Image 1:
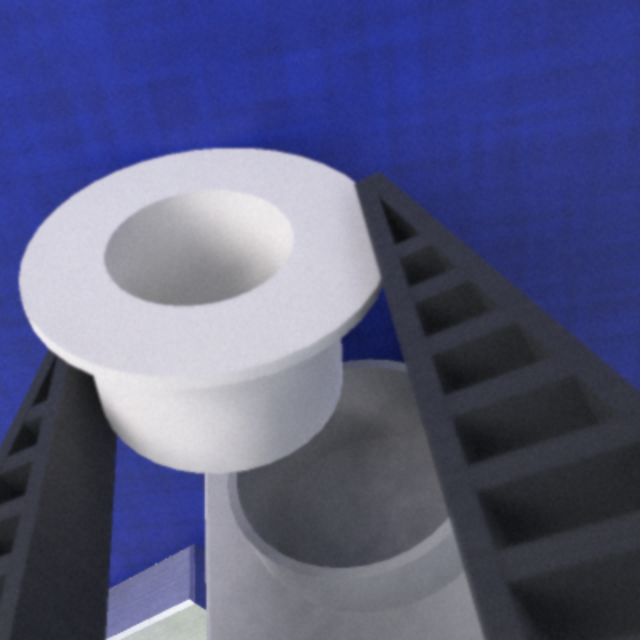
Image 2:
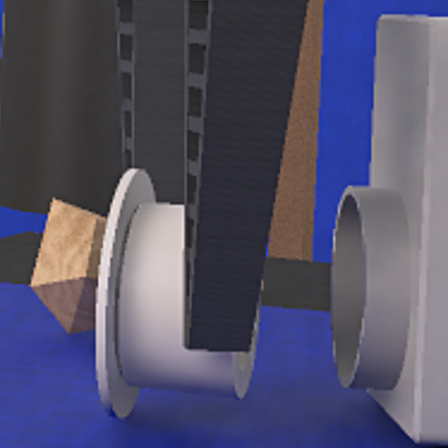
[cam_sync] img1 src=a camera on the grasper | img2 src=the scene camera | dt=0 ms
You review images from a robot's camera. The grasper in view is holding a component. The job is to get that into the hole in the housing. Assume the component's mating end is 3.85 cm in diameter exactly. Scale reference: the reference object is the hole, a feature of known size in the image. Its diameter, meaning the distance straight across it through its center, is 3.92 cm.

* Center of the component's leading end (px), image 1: [218, 374]
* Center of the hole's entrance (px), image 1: [346, 457]
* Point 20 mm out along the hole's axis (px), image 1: [306, 379]
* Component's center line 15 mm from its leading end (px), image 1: [206, 304]
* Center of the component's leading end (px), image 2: [247, 304]
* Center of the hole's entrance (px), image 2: [347, 285]
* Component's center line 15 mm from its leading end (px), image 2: [177, 297]
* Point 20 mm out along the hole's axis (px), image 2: [254, 280]
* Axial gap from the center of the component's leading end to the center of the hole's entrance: 23.0 mm
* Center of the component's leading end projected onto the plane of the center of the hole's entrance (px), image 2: [357, 310]
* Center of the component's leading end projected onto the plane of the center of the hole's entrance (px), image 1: [270, 460]

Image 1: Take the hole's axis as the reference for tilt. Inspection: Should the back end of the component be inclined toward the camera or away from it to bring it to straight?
The back end should be inclined 5° away from the camera.

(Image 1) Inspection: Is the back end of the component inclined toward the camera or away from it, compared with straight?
The back end is inclined 5° toward the camera.

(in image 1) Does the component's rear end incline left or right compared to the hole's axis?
Right

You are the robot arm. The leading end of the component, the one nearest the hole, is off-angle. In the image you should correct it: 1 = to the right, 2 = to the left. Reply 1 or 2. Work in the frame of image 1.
1

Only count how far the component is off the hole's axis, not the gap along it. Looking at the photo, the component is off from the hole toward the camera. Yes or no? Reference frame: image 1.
No

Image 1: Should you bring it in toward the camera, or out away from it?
In toward the camera
